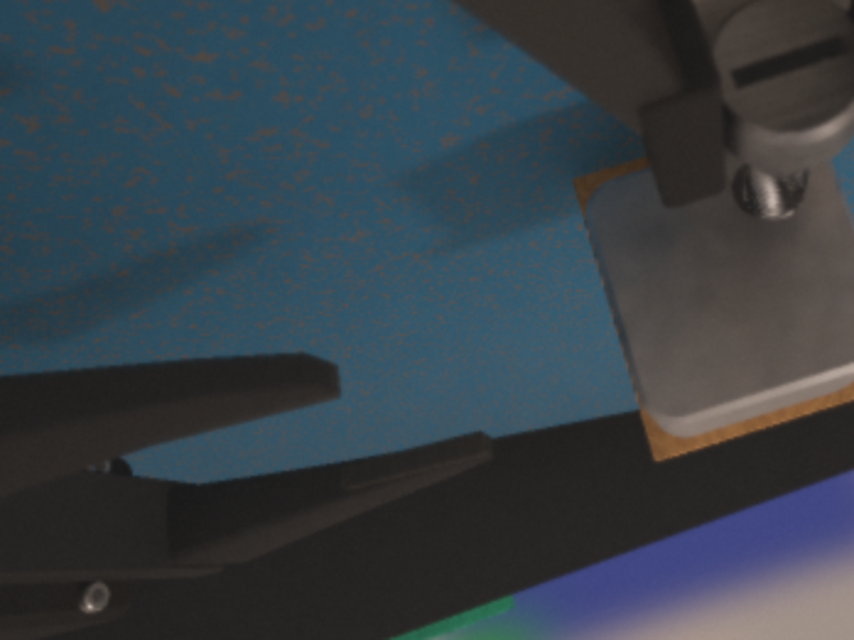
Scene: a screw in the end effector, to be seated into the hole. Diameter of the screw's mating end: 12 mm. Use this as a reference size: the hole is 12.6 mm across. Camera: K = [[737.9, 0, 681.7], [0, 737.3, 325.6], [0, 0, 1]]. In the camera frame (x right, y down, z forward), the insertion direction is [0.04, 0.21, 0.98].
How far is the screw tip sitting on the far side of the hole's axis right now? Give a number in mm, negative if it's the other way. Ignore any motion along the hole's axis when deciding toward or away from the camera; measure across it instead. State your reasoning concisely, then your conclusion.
Tip at (773, 192), hole at (764, 187)
Gap along the axis ≈ 0.3 mm
Pushed straight in, it lands at (773, 192)
Its miss has a component of 4.0 px toward the camera
Scale that way ≈ 4.85 px/mm
Offset = 4.0 / 4.85 = 0.8 mm
Answer: -0.8
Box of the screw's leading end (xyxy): [743, 164, 803, 220]
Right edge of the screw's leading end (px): (803, 196)
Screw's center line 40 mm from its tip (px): (786, 83)
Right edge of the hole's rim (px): (796, 192)
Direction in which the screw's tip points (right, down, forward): [0.08, 0.20, 0.98]
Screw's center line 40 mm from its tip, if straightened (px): (795, 81)
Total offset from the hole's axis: 2.1 mm
